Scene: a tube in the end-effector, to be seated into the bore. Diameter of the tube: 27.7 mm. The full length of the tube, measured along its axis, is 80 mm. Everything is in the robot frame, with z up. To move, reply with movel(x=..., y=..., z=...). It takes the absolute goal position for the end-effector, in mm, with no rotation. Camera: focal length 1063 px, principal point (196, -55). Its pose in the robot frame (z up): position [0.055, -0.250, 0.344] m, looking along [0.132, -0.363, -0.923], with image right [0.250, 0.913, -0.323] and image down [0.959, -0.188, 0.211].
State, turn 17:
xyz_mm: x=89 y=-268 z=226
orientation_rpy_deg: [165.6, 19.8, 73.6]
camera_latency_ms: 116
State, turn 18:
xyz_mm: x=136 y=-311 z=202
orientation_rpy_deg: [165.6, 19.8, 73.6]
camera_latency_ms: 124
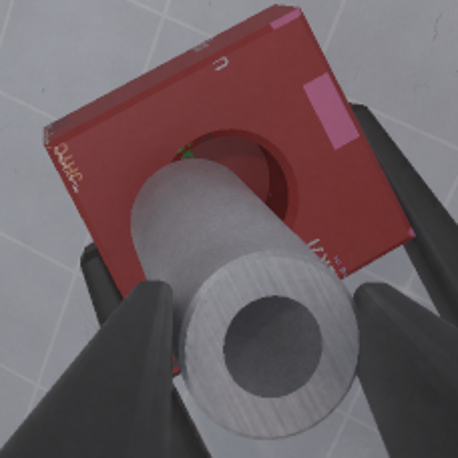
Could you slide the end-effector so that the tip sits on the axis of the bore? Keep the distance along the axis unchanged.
movel(x=136, y=-302, z=197)

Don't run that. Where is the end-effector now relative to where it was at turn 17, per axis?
x=47 y=-43 z=-24
